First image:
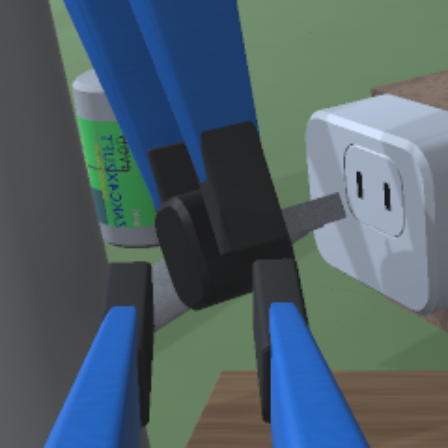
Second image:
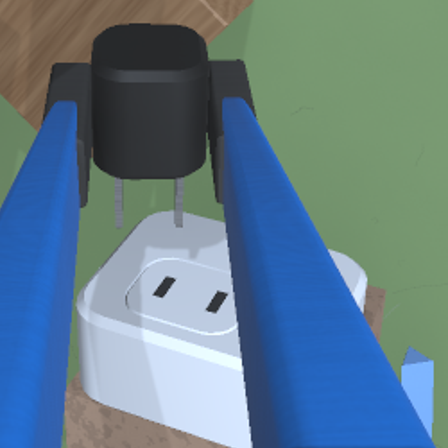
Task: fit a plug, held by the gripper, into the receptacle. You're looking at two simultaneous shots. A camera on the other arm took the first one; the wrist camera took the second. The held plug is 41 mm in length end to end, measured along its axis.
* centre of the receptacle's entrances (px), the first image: [373, 190]
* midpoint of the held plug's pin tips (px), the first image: [330, 210]
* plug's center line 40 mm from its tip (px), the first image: [182, 255]
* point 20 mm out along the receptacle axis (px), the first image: [306, 209]
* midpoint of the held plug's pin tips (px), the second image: [148, 220]
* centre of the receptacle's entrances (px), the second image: [190, 294]
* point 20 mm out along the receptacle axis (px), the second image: [191, 219]
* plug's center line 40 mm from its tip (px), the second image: [150, 50]
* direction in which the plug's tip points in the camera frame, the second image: [-0.04, 0.90, 0.44]
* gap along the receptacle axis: 18.5 mm
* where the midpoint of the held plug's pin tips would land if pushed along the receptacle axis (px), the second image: [149, 288]
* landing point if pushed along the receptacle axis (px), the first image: [393, 191]
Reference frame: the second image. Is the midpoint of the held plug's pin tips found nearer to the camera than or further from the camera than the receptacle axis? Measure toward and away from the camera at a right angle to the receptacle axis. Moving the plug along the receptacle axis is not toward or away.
further
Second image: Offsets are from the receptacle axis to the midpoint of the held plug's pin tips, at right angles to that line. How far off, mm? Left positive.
9.2 mm
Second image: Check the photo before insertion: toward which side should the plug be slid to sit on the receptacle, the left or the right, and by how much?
The right, 9.2 mm
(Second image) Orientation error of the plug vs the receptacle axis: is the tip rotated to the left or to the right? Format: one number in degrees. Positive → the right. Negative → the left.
-1
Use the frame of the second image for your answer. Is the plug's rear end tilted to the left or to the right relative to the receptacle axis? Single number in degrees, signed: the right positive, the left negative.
1
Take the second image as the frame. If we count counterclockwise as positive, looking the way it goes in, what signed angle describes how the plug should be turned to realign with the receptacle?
-26°
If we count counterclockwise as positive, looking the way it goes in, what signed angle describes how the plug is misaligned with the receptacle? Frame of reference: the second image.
26°
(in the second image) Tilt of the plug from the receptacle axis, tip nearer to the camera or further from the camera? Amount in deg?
nearer, 1 degree
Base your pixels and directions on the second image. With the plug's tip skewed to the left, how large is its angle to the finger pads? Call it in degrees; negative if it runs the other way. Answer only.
1
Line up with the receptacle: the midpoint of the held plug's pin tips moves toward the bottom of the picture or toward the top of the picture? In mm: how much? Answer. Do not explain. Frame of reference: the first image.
up, 1.7 mm
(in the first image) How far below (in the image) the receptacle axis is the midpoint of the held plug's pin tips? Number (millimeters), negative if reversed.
1.7
